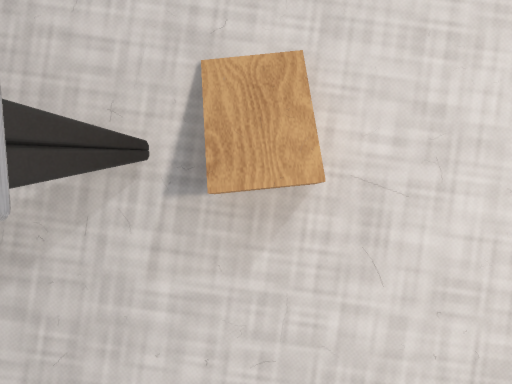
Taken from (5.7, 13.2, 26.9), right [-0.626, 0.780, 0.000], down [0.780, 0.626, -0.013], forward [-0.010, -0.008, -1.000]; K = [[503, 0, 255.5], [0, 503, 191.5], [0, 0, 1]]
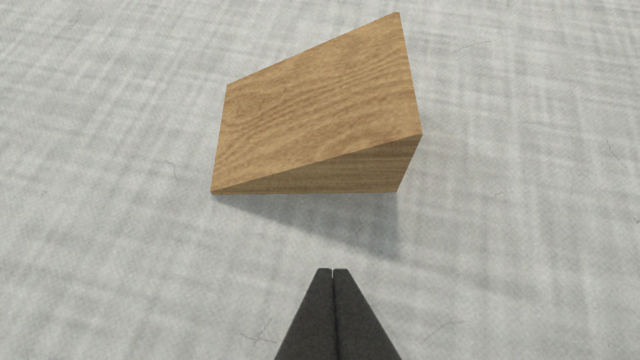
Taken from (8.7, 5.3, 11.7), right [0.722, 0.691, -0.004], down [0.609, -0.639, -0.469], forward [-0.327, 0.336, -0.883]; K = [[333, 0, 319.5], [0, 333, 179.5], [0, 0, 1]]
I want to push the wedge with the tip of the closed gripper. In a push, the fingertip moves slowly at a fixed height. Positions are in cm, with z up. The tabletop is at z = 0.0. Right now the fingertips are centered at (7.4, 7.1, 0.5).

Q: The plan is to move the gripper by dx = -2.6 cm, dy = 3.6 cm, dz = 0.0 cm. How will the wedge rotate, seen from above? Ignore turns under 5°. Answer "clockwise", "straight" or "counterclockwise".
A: counterclockwise
